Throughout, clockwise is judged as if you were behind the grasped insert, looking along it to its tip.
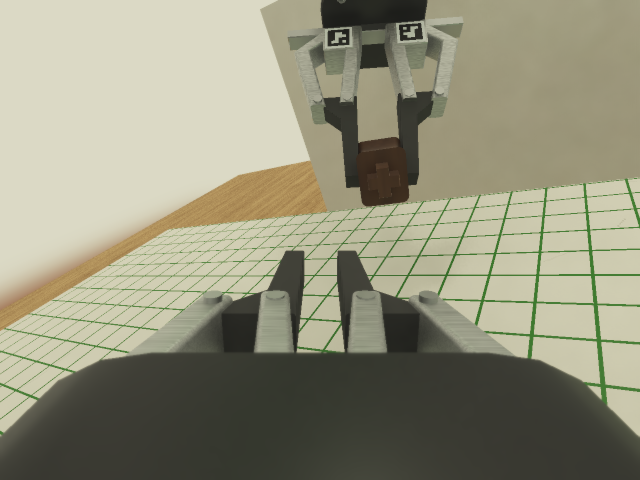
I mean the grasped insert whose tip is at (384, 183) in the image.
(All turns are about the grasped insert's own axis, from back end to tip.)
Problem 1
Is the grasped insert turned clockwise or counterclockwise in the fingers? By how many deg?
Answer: 6 degrees clockwise
